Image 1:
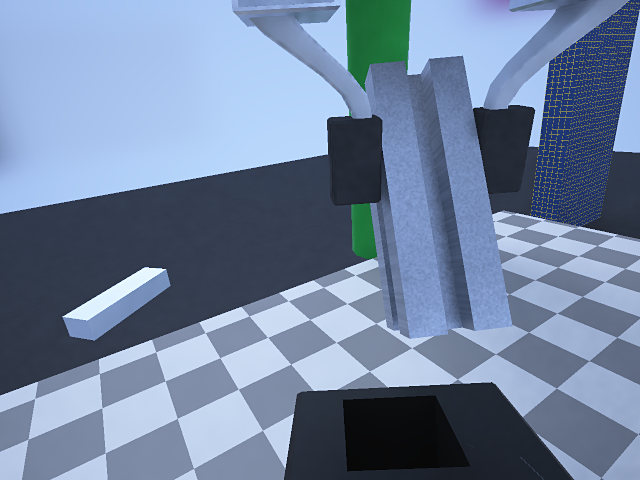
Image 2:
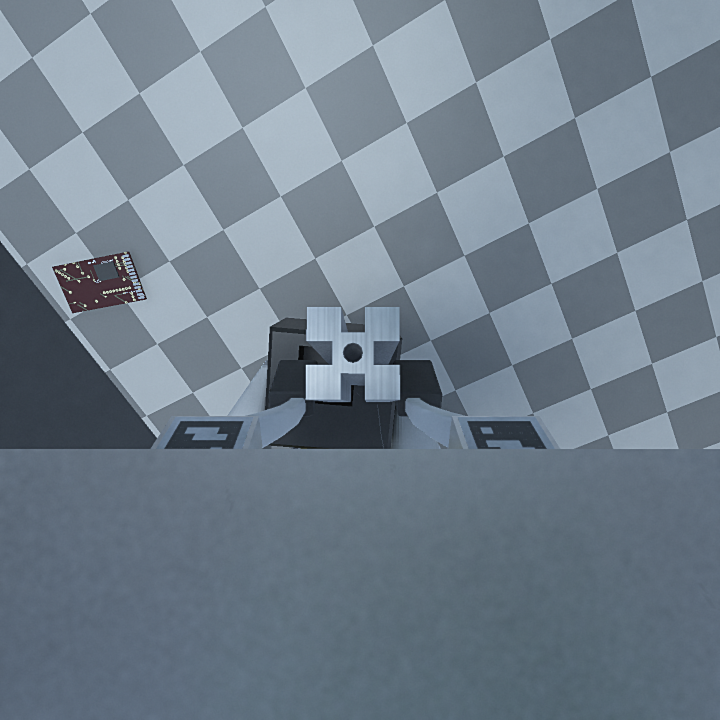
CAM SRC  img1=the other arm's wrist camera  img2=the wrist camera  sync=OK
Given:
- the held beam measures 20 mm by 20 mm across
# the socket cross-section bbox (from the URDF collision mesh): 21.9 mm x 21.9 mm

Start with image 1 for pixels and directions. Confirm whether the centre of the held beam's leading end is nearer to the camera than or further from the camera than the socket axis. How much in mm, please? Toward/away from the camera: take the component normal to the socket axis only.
further, 8.9 mm

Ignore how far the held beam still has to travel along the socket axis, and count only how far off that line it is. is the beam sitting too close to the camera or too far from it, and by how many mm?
too far from the camera, 8.9 mm

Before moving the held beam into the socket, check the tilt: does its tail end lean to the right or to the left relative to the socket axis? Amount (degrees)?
left, 6.3 degrees

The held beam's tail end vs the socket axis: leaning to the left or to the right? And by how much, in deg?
left, 6.3 degrees

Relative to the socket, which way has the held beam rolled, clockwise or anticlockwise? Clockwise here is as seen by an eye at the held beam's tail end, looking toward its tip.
anticlockwise

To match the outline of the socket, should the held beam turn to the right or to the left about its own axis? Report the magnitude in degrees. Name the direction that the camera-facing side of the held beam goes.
left, 5.0 degrees

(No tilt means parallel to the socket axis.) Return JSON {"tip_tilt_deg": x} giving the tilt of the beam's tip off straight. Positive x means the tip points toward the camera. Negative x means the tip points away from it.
{"tip_tilt_deg": 14.6}

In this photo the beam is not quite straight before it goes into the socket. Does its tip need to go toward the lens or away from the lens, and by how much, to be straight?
Away from the lens, 14.6°

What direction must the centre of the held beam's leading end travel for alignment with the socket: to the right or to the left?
left
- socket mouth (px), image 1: (397, 428)
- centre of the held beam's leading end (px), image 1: (442, 326)
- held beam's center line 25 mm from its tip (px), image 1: (424, 214)
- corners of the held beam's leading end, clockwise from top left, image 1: (386, 327), (467, 317), (512, 326), (409, 338)
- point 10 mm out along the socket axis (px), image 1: (395, 383)
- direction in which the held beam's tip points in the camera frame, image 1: [0.11, 0.98, -0.14]
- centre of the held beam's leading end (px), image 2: (358, 372)
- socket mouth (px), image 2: (325, 376)
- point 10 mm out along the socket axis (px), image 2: (324, 382)
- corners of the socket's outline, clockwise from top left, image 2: (299, 345), (357, 350), (352, 406), (295, 401)
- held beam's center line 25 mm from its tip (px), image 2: (356, 365)
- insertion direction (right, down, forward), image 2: [0.00, -0.18, 0.98]
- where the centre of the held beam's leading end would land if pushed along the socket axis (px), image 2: (358, 362)
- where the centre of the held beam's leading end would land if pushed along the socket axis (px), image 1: (444, 406)

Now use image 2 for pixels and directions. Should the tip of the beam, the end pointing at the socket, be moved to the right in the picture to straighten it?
No

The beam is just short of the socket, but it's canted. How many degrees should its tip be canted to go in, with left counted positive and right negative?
+1.6°

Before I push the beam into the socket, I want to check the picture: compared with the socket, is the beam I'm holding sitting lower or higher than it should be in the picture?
higher

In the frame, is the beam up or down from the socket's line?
It's up from the line in the frame.
